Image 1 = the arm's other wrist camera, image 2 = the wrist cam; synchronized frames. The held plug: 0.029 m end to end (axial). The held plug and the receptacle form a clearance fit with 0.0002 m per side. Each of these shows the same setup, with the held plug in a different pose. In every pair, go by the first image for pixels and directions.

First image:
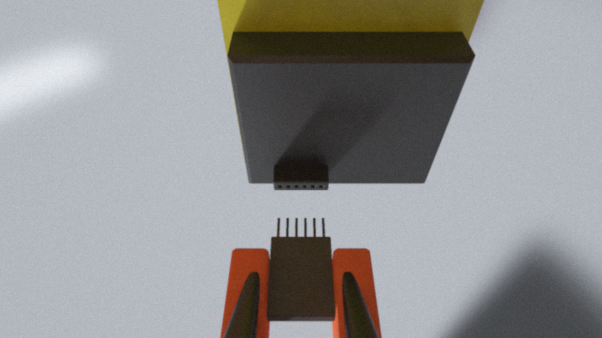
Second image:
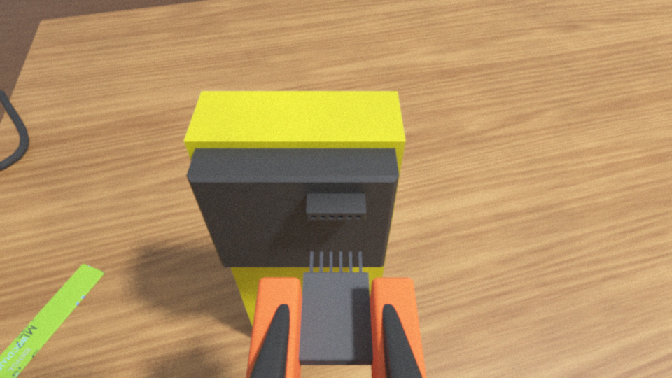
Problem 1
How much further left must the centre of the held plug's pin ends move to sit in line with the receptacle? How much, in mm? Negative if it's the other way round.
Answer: 0
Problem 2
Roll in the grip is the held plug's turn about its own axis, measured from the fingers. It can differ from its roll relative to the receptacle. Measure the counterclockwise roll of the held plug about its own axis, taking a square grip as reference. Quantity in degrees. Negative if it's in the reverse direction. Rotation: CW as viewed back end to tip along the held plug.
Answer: 0
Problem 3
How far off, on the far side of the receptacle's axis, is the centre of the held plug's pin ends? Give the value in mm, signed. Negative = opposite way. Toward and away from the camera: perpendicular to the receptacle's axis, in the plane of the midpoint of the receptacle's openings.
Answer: 0
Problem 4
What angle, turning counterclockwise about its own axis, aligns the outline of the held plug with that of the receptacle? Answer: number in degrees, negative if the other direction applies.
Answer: 0
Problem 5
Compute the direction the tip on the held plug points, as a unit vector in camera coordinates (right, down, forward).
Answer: [0.00, -0.75, 0.66]

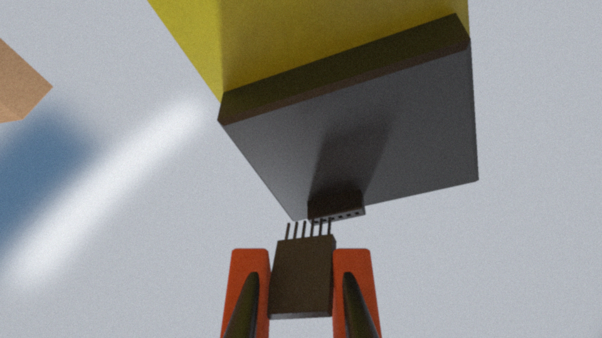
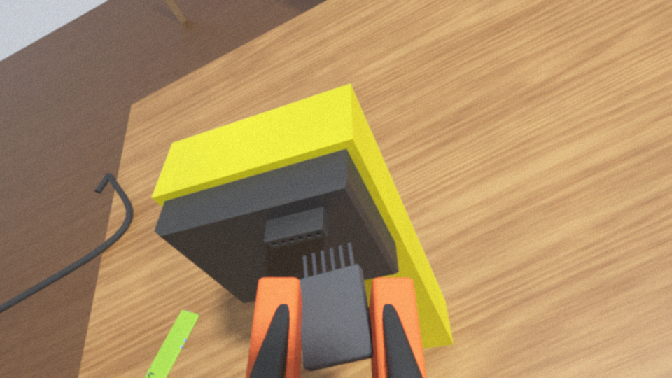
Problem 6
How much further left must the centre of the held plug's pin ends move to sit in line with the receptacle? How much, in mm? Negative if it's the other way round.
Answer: -8
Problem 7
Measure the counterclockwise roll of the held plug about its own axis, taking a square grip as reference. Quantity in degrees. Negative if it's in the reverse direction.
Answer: 20
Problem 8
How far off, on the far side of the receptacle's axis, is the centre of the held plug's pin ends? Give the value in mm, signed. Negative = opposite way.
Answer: -2
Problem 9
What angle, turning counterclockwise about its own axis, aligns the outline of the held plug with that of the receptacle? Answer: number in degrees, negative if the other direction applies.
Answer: 1
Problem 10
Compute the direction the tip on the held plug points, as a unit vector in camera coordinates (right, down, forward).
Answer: [0.12, -0.69, 0.71]

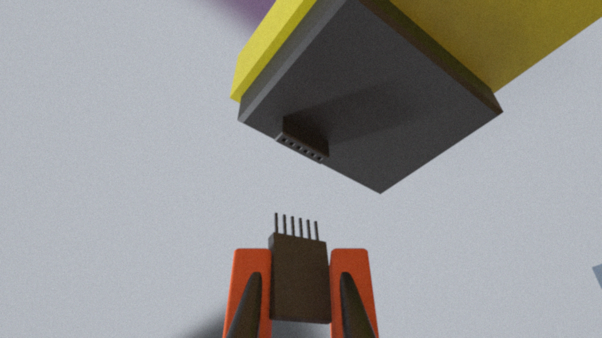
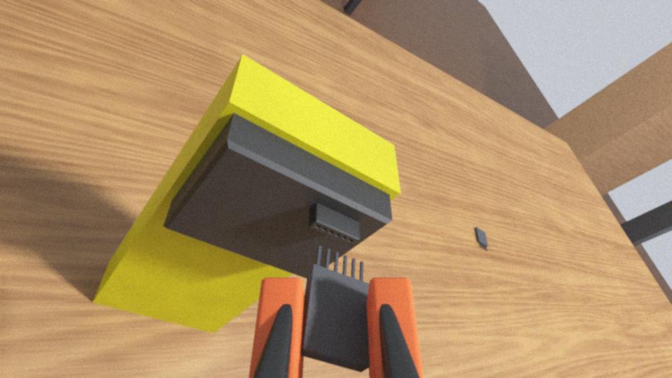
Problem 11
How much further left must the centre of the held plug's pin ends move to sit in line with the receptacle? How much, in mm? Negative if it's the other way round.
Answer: -2
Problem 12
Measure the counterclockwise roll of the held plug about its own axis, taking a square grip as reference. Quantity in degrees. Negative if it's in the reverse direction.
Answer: -28
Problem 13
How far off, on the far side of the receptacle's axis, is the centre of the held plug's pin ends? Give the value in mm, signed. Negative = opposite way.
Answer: 12
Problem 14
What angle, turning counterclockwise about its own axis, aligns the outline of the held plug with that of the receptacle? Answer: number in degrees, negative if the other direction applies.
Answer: -9
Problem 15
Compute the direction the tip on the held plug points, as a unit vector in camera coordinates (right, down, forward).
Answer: [-0.07, -0.79, 0.61]

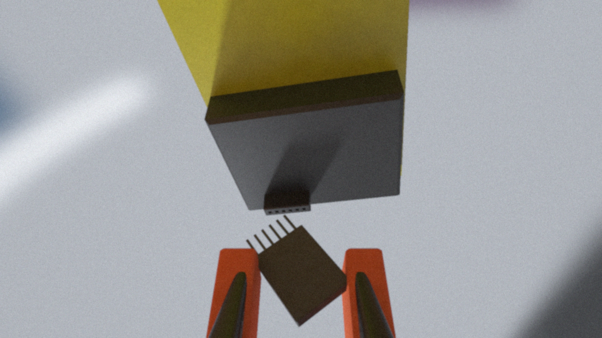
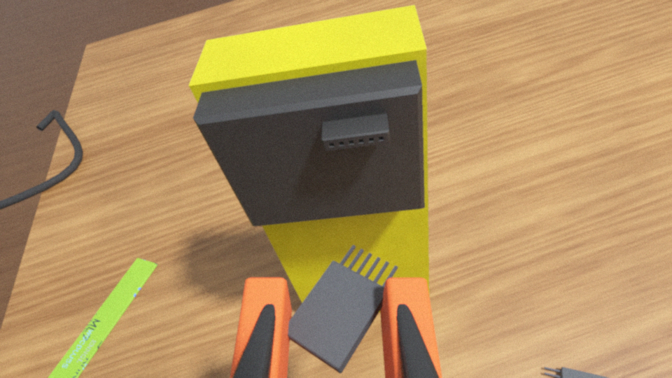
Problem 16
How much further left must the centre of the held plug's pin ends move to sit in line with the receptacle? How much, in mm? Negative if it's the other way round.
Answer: -7
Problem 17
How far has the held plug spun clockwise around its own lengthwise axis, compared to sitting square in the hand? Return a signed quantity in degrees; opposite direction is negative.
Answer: -12
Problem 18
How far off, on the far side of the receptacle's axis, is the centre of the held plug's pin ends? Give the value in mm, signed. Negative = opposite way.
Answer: -21
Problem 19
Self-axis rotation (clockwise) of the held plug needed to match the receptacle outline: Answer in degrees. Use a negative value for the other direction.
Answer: 0
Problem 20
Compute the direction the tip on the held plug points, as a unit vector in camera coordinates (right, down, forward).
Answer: [-0.56, -0.54, 0.63]
